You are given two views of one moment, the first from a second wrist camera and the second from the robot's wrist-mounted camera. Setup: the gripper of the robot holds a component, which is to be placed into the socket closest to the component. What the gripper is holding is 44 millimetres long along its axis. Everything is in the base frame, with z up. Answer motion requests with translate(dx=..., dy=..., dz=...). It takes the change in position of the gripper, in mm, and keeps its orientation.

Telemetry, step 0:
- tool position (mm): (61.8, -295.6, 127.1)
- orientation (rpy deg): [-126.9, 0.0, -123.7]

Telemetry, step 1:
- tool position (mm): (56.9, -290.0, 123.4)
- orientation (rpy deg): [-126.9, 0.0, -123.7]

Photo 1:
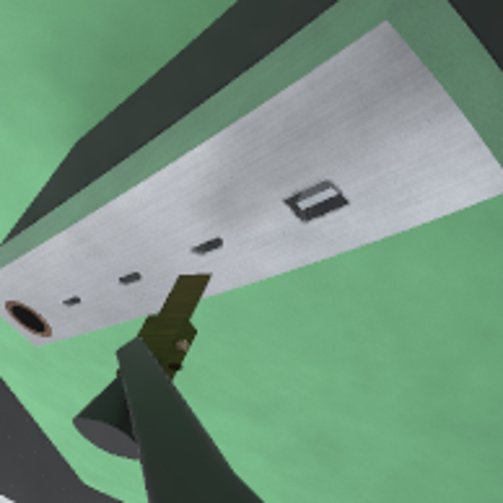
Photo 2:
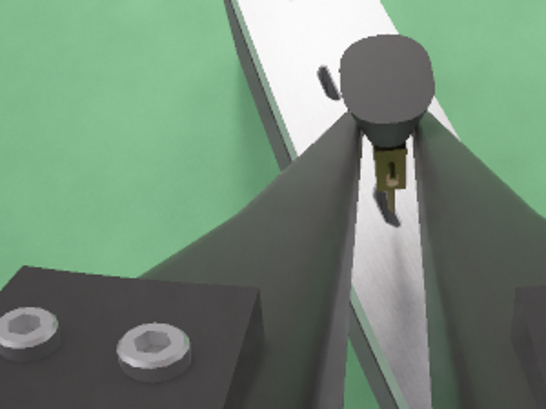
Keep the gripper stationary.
translate(dx=0.0, dy=0.0, dz=0.0)
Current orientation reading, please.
[-126.9, 0.0, -123.7]
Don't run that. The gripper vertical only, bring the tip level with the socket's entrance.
translate(dx=0.0, dy=0.0, dz=-9.5)
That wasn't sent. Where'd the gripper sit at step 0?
(61.8, -295.6, 127.1)
